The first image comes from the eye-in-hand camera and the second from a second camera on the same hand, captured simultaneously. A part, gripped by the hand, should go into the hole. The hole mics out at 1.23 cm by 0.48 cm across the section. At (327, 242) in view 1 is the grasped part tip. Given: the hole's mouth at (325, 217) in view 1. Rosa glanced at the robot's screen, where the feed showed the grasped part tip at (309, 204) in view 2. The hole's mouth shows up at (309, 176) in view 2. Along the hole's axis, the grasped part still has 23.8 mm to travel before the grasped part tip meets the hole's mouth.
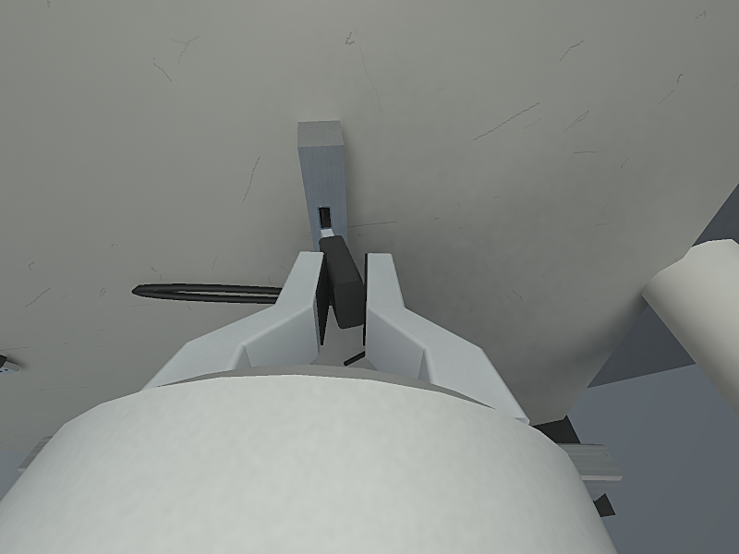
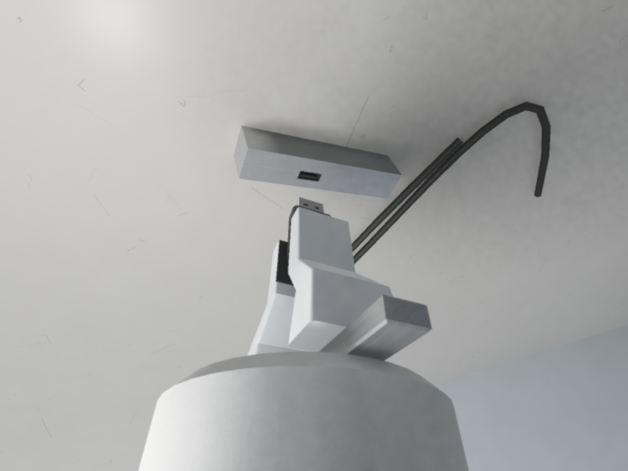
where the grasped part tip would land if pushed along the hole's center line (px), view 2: (296, 173)
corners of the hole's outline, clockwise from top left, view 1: (318, 207), (329, 206), (331, 227), (321, 227)

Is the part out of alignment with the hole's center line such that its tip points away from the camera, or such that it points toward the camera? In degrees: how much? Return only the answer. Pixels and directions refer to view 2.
18 deg away

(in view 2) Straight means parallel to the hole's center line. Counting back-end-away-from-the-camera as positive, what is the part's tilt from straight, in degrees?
-18 degrees
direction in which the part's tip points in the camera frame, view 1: [-0.27, -0.53, 0.81]

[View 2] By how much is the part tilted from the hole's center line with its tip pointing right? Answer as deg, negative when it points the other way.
9
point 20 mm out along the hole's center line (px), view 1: (327, 248)
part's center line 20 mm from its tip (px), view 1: (336, 267)
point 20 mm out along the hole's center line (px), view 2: (320, 201)

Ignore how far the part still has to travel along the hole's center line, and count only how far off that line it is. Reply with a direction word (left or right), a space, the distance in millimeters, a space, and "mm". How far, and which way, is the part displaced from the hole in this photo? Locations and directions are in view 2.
left 5 mm

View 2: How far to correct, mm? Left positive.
-5 mm

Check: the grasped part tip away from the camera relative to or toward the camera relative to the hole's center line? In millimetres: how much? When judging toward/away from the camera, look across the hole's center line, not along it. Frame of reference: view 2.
5 mm toward
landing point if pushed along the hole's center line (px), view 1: (324, 204)
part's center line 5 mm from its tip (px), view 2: (309, 209)

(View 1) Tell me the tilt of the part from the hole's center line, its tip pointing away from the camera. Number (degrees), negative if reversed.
18
